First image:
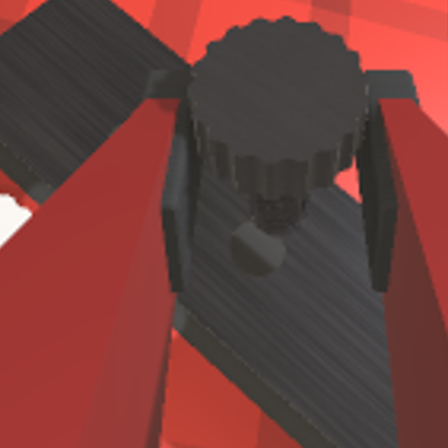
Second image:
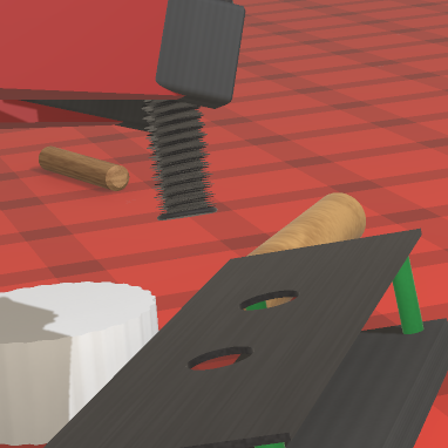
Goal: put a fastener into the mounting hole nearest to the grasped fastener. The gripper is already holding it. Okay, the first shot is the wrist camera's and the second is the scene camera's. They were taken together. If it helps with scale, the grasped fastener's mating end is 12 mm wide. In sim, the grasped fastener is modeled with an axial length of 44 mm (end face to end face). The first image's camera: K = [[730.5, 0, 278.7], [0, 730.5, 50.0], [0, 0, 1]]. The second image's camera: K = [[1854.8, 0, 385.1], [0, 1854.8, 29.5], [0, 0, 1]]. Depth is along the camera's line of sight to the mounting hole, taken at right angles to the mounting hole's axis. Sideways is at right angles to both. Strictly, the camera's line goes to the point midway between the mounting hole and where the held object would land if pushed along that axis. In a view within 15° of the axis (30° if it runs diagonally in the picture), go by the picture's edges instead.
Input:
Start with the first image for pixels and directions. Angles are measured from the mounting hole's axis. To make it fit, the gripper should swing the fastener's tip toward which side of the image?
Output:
Left
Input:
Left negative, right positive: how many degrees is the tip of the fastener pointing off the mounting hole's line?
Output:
12°
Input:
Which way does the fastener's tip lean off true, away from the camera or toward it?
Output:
Toward
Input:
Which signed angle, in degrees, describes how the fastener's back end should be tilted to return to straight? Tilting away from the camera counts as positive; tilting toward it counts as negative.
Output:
-3°
